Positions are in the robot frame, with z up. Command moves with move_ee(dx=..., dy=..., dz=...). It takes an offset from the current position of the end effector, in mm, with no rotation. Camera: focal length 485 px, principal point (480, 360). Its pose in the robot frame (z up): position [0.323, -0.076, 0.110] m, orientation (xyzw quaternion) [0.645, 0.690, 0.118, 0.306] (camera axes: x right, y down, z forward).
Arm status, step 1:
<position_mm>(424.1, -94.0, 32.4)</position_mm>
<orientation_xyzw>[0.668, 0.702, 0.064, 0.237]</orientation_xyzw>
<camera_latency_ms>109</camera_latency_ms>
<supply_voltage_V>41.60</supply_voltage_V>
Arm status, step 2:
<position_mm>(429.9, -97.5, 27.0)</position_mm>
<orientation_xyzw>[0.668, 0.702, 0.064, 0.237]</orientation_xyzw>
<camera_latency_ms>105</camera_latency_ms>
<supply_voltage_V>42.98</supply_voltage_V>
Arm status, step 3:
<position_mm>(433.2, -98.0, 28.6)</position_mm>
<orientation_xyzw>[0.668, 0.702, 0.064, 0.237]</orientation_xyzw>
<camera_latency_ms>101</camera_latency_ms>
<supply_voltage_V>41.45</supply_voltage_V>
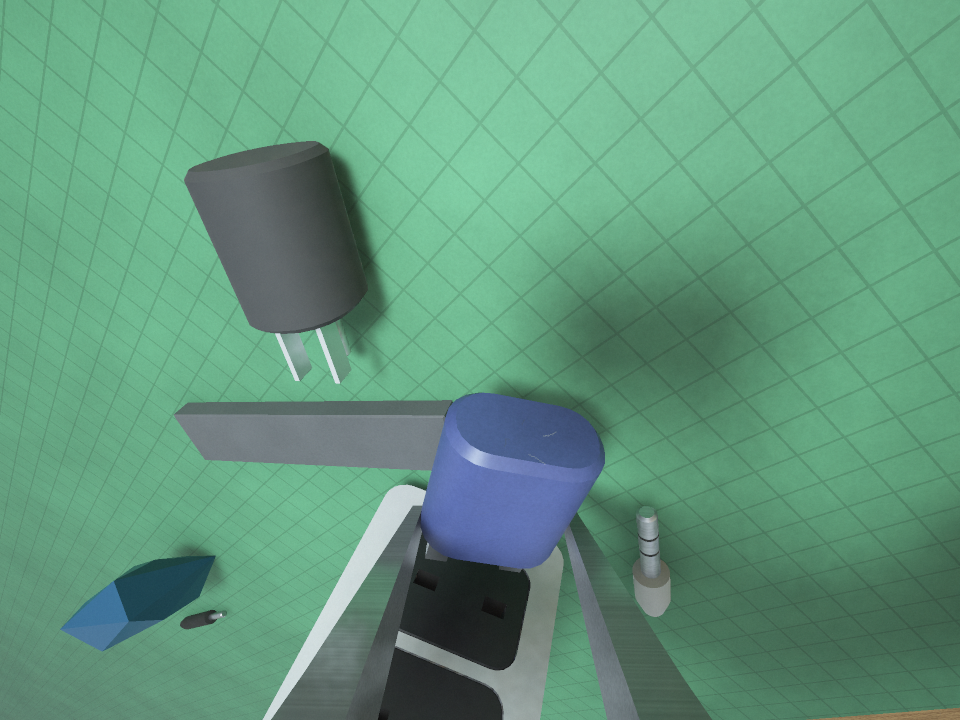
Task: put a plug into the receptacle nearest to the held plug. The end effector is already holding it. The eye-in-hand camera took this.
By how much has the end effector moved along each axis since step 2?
(3.3, -0.5, 1.6)
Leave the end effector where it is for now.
move_ee(dx=0.0, dy=0.0, dz=0.0)
